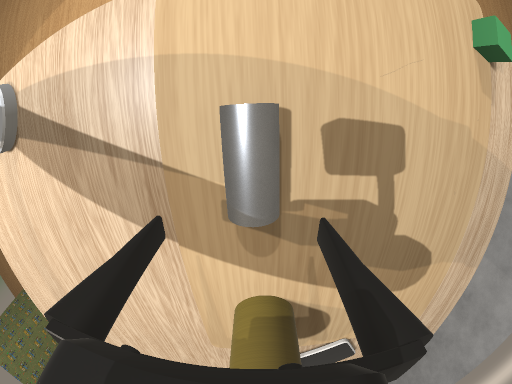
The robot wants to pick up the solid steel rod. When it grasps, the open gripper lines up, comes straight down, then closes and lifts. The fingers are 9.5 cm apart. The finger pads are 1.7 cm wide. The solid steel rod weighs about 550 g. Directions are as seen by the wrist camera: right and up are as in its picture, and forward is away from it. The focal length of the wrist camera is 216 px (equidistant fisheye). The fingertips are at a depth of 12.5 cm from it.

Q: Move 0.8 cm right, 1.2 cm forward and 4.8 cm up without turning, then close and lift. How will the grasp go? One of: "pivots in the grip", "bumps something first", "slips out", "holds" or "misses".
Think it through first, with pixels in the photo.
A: Open fingertips: (182, 153) and (324, 153)
Their height above the table: 1.2 cm
Way in: clear.
The fingers overlap it by 2.3 cm from their tips.
Width at the pads: 3.5 cm
Once gripped, the pads press on it head-on.
Weight: about 550 g
Center of mass: (251, 162), 0.6 cm horizontally from the middle of where it's gripped
The pads can hold that.
Answer: holds

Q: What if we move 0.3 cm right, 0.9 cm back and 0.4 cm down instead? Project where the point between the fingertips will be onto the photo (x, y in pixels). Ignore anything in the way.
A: (242, 240)

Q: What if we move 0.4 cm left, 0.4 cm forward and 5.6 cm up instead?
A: (233, 136)
